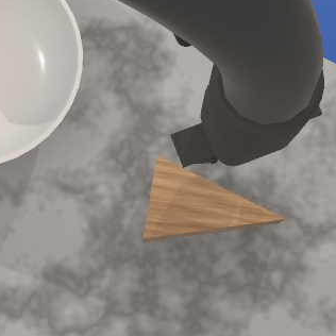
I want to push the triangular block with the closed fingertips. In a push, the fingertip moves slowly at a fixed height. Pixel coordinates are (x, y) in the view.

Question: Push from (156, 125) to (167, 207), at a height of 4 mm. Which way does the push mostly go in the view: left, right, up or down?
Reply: down

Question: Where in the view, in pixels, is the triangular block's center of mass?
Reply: (193, 206)

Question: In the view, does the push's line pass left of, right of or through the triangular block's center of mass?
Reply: Left of it

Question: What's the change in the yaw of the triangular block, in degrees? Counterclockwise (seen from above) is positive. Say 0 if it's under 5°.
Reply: 32
